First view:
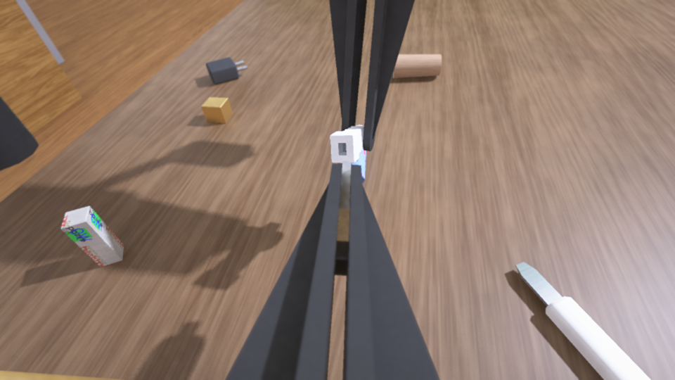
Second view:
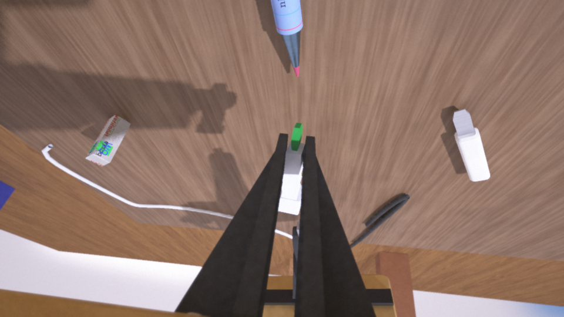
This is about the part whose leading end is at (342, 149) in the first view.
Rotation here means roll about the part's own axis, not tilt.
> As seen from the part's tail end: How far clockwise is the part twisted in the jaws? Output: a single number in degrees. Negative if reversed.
8
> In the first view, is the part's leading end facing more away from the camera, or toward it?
Toward
